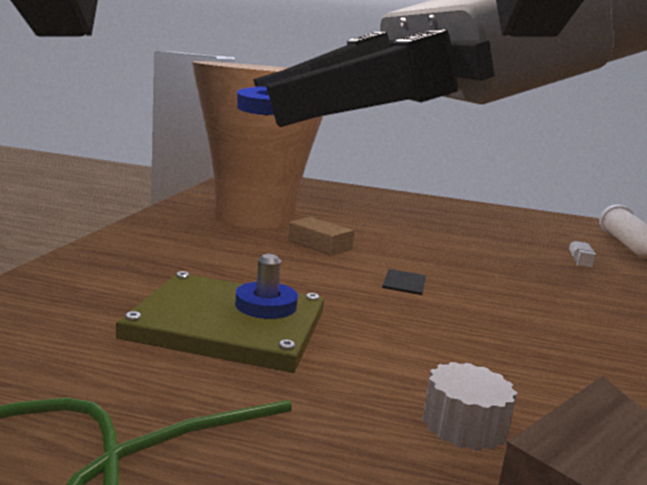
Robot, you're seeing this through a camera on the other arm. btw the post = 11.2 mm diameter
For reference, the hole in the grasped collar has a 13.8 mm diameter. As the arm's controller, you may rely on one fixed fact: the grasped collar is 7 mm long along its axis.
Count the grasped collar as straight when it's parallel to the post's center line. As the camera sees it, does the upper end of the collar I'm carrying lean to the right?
No
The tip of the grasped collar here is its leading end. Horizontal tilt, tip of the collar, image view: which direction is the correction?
Left
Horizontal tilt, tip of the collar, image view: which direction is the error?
Right
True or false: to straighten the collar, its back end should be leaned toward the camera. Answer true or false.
false
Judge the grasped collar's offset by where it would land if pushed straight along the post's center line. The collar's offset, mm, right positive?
-5 mm
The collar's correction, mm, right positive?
5 mm
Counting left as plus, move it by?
-5 mm
